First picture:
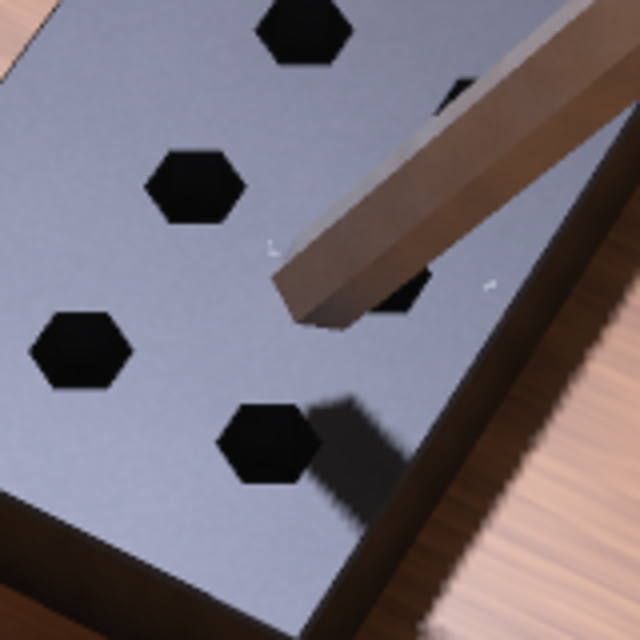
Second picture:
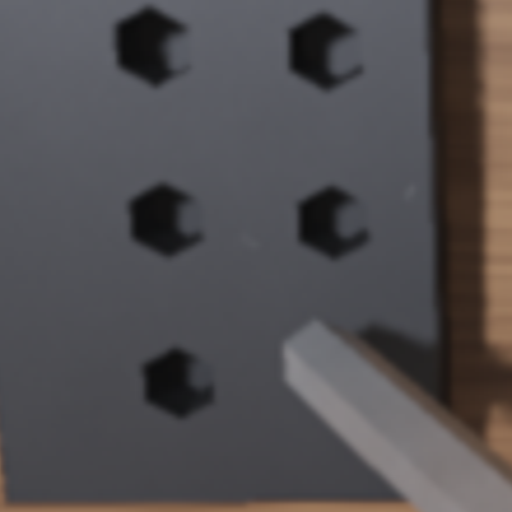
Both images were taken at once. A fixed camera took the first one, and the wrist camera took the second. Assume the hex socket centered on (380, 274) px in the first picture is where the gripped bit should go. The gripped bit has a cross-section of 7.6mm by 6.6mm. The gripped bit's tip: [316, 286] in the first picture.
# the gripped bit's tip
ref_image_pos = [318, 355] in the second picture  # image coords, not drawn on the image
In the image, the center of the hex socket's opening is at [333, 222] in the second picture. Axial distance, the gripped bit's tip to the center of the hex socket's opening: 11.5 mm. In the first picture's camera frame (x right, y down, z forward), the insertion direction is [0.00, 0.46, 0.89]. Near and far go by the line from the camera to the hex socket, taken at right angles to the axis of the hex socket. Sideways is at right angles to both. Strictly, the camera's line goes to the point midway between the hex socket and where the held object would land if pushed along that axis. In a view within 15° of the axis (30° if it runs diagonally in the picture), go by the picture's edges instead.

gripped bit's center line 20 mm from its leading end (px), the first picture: [439, 185]
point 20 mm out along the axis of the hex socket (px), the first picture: [393, 116]
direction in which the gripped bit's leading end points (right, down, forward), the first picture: [-0.37, 0.24, 0.90]
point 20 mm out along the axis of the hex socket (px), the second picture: [301, 278]
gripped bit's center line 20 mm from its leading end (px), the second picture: [388, 418]
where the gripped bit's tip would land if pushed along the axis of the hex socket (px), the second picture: [335, 319]
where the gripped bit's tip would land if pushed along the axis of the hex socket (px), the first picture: [311, 372]
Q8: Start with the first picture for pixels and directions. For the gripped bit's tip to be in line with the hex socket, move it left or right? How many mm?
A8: 4.6 mm right
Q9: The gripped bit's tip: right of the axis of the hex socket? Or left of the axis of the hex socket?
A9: left
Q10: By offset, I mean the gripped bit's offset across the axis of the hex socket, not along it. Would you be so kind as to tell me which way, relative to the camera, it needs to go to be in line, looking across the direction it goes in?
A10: Away from the camera
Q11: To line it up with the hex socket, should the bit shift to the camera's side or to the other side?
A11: the other side
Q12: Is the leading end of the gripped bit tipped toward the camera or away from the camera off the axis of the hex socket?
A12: away
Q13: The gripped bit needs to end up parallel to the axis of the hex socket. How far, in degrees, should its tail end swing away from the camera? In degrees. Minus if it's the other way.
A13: 10
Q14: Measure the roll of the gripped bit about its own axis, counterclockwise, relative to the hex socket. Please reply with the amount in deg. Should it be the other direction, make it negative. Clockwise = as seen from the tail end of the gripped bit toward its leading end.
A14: 2
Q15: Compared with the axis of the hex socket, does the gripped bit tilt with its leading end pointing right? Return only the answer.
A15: no
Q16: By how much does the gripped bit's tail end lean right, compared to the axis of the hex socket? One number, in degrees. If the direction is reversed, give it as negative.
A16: 23
